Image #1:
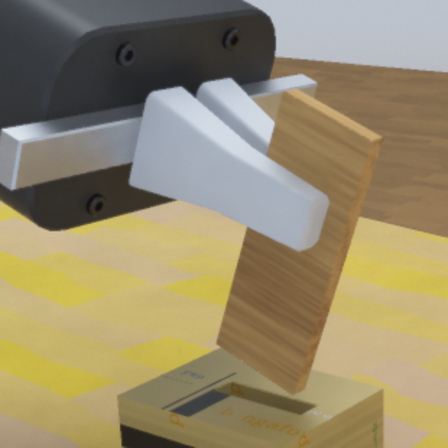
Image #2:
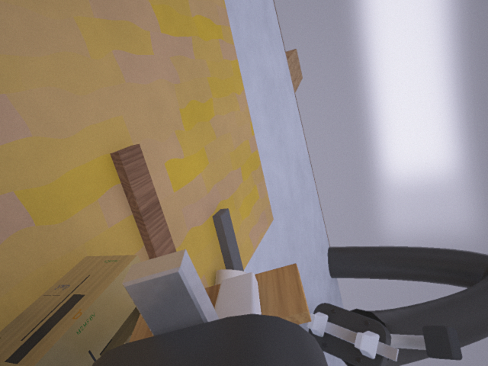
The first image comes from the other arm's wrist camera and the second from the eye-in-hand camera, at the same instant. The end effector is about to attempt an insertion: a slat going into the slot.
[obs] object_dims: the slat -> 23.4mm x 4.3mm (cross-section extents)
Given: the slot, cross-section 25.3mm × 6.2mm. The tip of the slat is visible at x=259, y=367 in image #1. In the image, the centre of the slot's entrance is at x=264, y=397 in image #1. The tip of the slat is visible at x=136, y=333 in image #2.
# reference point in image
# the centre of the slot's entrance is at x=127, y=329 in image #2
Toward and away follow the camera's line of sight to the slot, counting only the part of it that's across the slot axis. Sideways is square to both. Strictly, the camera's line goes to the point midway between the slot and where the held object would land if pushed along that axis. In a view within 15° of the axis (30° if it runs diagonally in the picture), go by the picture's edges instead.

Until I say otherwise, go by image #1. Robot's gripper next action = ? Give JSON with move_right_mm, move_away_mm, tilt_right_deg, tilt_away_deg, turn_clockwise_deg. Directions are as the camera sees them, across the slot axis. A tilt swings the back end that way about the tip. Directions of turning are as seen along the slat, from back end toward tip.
{"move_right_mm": 0.8, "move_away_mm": -2.2, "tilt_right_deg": -16, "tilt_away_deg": 10, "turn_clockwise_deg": 0}
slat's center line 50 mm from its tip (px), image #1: x=317, y=167
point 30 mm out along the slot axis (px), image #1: x=258, y=270
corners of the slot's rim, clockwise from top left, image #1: x=213, y=389, x=230, y=381, x=317, y=405, x=300, y=414
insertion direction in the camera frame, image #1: [0.02, 0.90, 0.44]
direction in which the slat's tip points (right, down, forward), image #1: [-0.27, 0.79, 0.55]
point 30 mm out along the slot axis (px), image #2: x=195, y=335
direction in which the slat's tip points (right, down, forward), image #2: [-0.95, 0.30, 0.12]
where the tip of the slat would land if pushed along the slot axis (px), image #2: x=122, y=331
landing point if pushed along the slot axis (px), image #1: x=260, y=393
